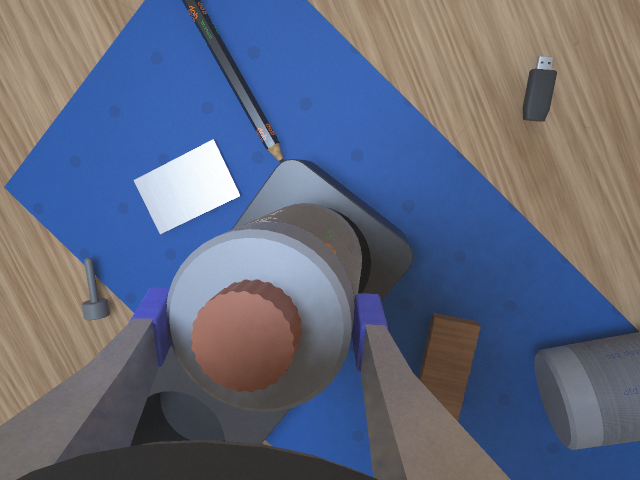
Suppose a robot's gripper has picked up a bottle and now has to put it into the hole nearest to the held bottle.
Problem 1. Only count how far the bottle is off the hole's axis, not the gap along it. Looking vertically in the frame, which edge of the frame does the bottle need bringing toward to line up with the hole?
The bottom edge
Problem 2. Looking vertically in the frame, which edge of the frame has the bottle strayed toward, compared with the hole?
The top edge
